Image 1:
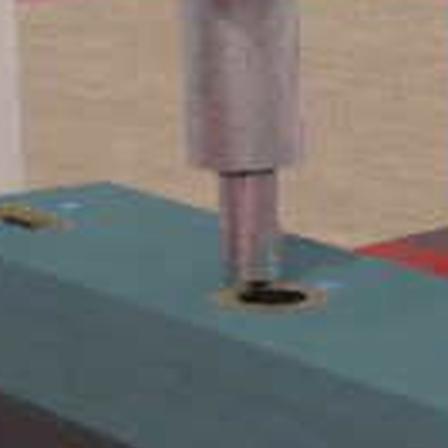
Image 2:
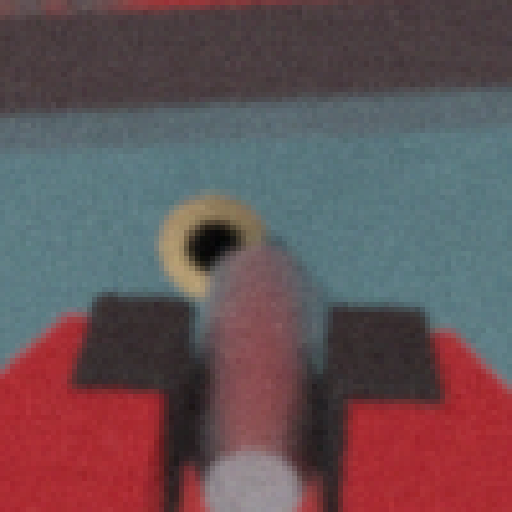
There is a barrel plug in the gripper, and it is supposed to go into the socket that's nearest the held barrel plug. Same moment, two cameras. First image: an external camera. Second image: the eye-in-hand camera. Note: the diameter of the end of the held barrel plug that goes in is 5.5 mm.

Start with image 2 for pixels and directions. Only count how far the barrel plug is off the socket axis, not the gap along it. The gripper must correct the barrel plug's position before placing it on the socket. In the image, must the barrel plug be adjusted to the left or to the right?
To the left

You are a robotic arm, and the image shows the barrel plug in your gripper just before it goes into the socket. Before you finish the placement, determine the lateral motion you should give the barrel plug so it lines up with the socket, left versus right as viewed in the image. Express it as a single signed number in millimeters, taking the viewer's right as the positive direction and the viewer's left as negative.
-4.7 mm

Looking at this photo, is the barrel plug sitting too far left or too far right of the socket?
It's sitting too far right.

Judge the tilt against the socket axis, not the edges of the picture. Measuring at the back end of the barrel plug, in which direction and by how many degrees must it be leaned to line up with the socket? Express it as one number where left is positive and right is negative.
+2°
